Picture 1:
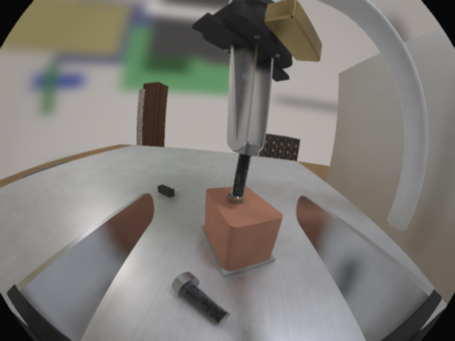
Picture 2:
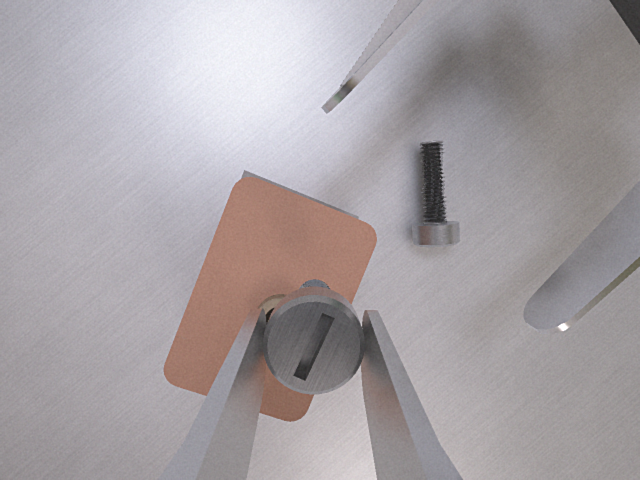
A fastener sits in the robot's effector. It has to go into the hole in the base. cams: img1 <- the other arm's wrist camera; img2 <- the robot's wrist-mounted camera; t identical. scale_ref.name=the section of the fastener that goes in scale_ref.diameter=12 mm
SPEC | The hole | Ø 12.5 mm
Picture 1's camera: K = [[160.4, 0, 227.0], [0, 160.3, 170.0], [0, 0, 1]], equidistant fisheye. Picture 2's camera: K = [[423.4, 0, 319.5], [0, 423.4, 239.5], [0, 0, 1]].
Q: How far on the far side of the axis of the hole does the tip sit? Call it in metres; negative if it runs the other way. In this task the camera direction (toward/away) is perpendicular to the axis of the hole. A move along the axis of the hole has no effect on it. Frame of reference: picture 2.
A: -0.0086

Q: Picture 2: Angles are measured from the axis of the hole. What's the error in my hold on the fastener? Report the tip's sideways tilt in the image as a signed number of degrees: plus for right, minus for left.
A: 6°

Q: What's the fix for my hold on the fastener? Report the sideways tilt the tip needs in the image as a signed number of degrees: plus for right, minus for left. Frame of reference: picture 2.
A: -6°

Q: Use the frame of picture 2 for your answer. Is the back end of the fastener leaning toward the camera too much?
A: Yes

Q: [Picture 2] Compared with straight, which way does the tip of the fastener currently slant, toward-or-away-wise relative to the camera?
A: Away from the camera

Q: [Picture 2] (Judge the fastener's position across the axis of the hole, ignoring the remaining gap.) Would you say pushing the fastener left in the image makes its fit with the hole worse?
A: No

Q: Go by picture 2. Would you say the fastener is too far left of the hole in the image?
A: No

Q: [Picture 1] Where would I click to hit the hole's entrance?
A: [235, 195]

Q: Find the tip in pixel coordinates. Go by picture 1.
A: [236, 195]

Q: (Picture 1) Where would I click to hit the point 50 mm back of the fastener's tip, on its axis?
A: [247, 141]

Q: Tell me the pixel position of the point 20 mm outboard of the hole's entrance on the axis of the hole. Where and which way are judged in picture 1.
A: [237, 177]

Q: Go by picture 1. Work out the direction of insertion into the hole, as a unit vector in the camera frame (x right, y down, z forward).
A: [-0.09, 0.96, 0.27]

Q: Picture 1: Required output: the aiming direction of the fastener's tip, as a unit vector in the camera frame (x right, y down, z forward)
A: [-0.18, 0.96, 0.21]

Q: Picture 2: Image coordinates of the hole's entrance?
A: [280, 323]

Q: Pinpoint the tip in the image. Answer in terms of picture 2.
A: [314, 295]

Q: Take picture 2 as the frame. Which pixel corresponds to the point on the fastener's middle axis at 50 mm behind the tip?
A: [313, 347]

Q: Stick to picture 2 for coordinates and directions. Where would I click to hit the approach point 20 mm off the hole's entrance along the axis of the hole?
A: [282, 343]

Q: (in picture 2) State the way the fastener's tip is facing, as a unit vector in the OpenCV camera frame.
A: [-0.01, -0.09, 1.00]

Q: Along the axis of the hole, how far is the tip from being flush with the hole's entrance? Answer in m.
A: 0.0071 m

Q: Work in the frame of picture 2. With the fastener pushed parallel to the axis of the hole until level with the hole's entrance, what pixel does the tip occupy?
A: [312, 290]

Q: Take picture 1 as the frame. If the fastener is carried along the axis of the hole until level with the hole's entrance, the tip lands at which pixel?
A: [235, 202]
